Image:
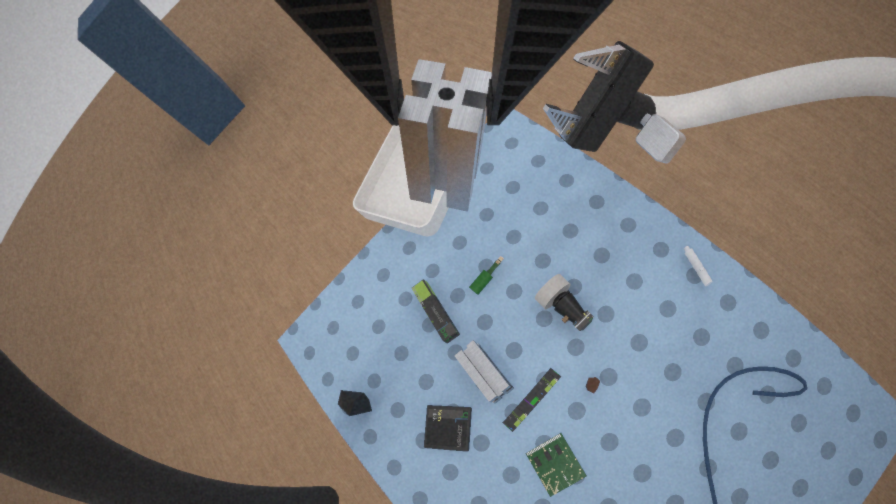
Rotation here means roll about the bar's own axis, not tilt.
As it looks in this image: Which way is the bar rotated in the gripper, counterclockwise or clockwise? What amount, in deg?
clockwise, 13°
